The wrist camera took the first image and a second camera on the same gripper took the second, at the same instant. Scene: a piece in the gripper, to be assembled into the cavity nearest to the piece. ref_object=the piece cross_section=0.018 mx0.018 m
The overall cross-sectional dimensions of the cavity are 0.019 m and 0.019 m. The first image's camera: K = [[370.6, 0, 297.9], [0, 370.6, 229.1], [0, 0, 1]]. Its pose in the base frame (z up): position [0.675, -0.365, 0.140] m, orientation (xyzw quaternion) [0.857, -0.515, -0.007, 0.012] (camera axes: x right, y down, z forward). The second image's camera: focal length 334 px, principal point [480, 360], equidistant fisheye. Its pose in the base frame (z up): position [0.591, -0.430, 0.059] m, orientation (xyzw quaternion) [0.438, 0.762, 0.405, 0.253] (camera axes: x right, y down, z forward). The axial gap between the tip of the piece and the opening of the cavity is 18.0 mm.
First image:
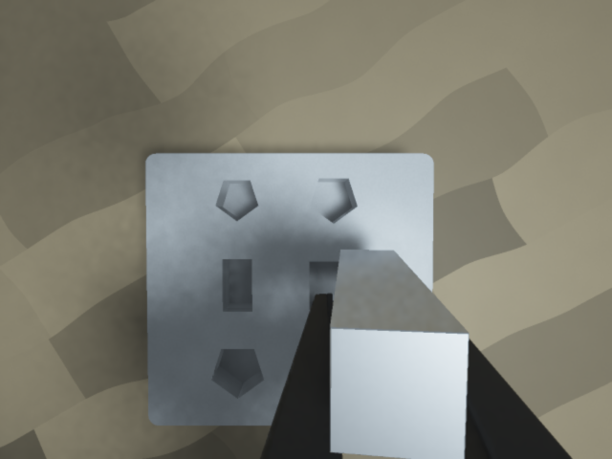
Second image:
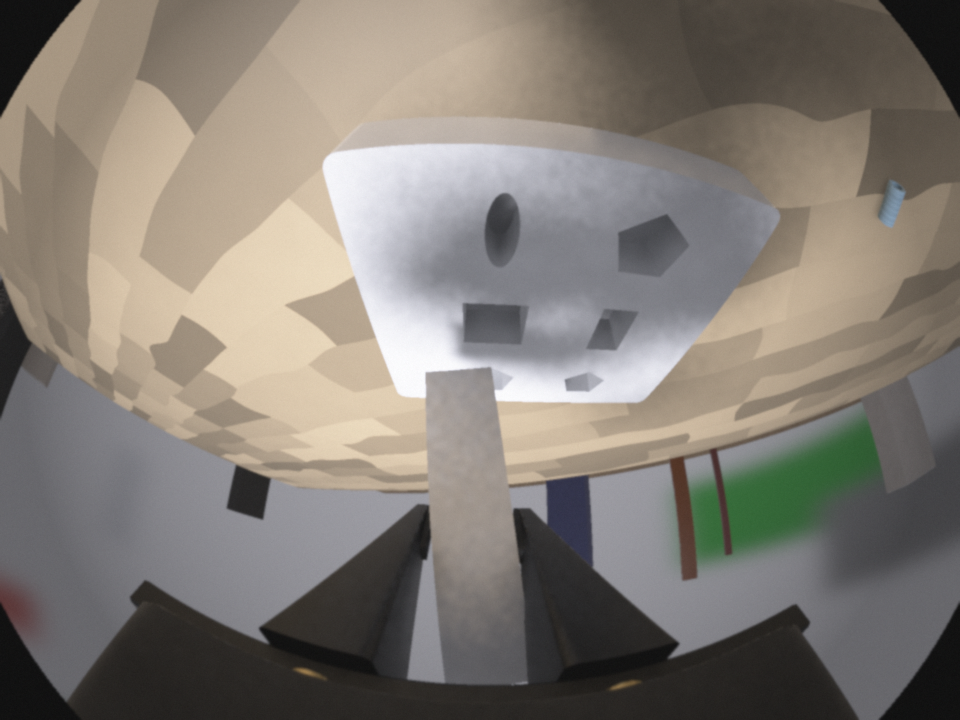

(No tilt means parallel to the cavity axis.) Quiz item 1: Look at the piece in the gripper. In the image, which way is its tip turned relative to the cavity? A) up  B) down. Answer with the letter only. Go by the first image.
A
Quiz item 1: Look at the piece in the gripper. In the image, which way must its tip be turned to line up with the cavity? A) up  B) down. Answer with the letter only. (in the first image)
B
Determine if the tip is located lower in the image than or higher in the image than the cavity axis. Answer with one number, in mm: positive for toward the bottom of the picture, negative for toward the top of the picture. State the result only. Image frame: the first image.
-6.7
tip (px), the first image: [366, 275]
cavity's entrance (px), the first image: [333, 285]
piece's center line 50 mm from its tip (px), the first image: [378, 324]
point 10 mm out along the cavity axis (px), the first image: [336, 290]
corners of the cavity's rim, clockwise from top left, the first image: [309, 261], [357, 261], [357, 309], [309, 309]
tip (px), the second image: [459, 386]
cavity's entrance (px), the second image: [494, 325]
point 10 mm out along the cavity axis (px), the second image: [494, 352]
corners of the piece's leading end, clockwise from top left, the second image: [425, 371], [491, 366], [488, 399], [431, 403]
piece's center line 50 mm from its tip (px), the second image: [475, 565]
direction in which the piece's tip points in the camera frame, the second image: [-0.10, -0.80, 0.58]
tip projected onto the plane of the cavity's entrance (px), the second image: [462, 337]
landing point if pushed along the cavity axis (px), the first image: [358, 268]
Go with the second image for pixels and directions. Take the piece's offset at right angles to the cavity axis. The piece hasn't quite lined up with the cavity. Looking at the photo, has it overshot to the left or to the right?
It has overshot to the left.
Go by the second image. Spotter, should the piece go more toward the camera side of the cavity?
Yes
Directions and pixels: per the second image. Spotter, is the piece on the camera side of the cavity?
No
